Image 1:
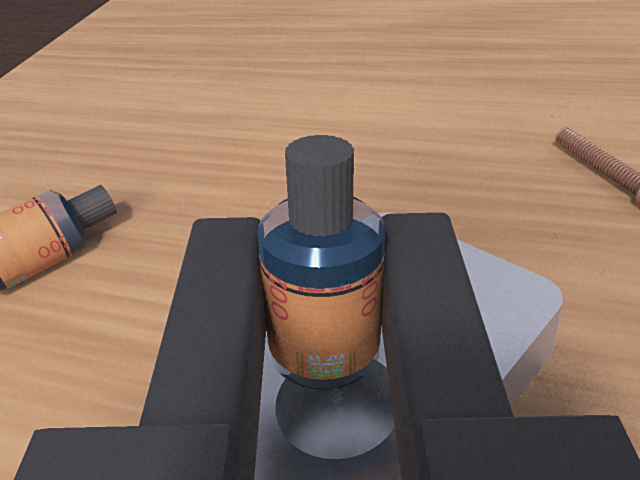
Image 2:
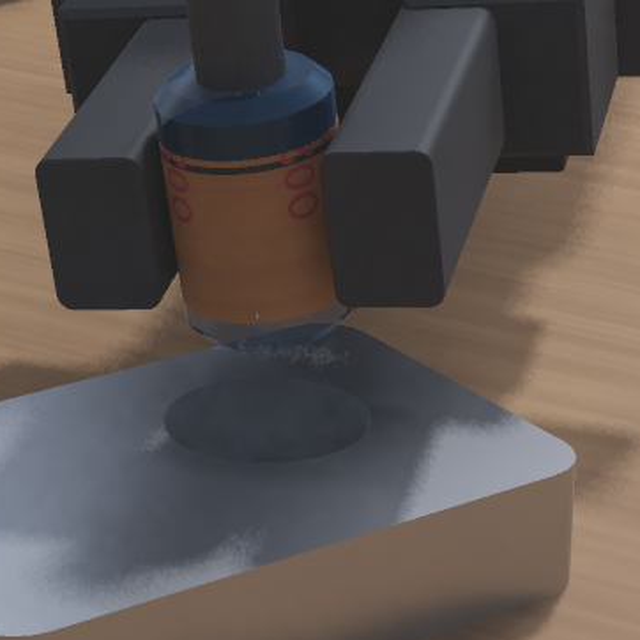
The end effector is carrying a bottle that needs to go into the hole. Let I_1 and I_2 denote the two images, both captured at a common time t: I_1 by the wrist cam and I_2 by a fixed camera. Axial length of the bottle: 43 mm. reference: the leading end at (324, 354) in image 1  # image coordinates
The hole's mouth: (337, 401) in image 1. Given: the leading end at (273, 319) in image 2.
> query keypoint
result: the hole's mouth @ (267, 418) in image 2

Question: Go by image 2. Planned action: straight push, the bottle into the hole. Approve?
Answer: Not yet. Tilt the bottle's rear end 7 deg right and 4 deg farther from the camera, pivoting on its leading end. Then slide it straight in.
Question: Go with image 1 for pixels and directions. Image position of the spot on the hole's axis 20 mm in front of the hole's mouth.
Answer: (326, 335)
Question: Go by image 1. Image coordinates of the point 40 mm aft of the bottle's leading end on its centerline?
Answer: (319, 166)
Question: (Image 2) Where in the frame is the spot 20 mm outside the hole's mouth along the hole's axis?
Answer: (265, 264)
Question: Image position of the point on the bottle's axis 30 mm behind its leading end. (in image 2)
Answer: (242, 81)
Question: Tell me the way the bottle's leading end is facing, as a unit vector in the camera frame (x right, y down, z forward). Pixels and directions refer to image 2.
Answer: [0.12, 0.86, 0.50]
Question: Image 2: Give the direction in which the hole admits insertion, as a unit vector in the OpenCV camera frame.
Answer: [0.00, 0.90, 0.44]
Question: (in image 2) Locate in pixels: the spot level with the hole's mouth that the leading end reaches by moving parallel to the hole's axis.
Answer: (274, 422)
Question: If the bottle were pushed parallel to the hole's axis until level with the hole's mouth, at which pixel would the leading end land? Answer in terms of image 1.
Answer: (332, 397)
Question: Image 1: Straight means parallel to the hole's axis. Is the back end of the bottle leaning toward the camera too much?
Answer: No
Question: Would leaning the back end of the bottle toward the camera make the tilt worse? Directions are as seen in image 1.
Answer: No
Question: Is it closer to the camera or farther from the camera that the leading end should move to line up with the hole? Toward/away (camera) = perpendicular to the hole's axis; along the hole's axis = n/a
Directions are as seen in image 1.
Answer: Closer
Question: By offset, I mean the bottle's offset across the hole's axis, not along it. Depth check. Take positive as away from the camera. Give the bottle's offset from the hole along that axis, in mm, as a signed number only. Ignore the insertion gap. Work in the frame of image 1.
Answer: +1
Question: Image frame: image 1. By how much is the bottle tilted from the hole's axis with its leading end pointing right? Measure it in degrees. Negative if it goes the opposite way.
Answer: -6
